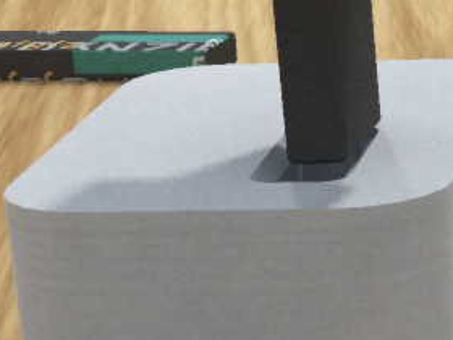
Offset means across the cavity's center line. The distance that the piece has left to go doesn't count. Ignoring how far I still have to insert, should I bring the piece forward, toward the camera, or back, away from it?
I should bring it forward.
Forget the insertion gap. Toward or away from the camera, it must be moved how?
Toward the camera
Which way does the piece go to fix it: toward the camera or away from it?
Toward the camera, 2 mm.
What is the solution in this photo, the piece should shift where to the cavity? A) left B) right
A
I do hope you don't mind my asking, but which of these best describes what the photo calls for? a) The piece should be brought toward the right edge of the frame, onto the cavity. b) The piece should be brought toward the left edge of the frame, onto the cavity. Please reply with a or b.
b
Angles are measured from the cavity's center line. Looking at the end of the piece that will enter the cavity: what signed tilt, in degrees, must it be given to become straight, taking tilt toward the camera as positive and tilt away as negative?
-2°
